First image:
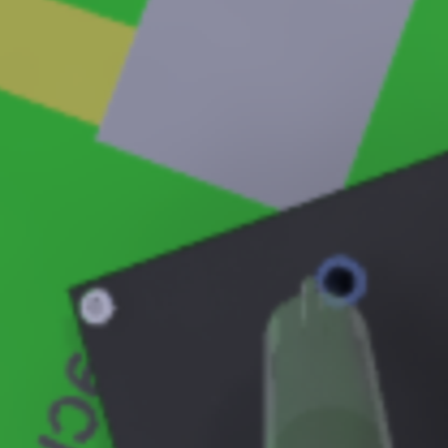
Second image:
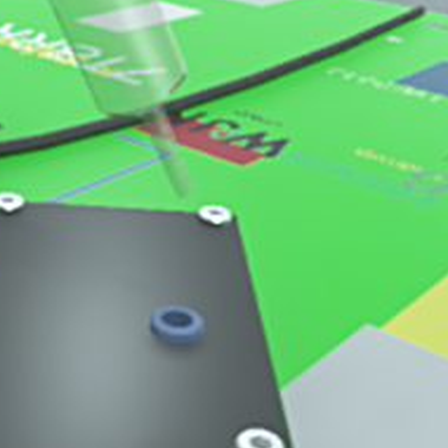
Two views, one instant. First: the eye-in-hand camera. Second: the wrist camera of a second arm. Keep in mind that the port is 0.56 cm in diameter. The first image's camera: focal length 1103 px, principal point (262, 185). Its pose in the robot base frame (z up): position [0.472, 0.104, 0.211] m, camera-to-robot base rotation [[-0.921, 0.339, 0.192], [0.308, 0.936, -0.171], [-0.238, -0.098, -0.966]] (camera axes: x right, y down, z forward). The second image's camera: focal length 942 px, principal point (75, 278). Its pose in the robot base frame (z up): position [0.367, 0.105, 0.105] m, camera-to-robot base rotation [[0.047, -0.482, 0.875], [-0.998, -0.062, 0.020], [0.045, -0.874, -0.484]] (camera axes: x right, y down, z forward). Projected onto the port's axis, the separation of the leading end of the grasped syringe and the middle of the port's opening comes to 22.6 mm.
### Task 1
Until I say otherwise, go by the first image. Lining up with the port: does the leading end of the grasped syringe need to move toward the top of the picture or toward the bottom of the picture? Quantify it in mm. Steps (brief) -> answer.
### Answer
Tip at (311, 286), port at (339, 282)
Gap along the axis ≈ 22.6 mm
Pushed straight in, it lands at (336, 287)
Its miss has a component of 5.8 px toward the bottom of the picture
Scale that way ≈ 5.87 px/mm
Offset = 5.8 / 5.87 = 1.0 mm
Final answer: 1.0 mm up
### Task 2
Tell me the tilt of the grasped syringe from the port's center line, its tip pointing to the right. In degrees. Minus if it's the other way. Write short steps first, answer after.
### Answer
Tip at (311, 286)
30 mm back along its center line: (320, 379)
If it were straight, that would be at (264, 284)
The difference has a component of 50.9 px to the right
At about 7.81 px/mm, that's 50.9 / 7.81 = 6.5 mm
Its rear end leans asin(6.5 / 30) = 13° that way, so its tip points to the left
Final answer: -13
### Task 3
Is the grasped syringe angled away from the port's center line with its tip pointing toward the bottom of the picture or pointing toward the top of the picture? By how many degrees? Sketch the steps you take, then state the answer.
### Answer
Tip at (311, 286)
30 mm back along its center line: (320, 379)
If it were straight, that would be at (264, 284)
The difference has a component of 95.3 px toward the bottom of the picture
At about 8.05 px/mm, that's 95.3 / 8.05 = 11.8 mm
Its rear end leans asin(11.8 / 30) = 23° that way, so its tip points toward the top of the picture
Final answer: 23° up
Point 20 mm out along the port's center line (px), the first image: (317, 280)
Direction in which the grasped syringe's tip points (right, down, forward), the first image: [0.00, -0.30, 0.95]
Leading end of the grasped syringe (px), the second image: (185, 192)
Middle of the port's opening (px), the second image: (177, 319)
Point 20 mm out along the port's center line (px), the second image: (189, 210)
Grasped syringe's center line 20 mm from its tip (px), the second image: (138, 81)
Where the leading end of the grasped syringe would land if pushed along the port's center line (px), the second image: (172, 316)
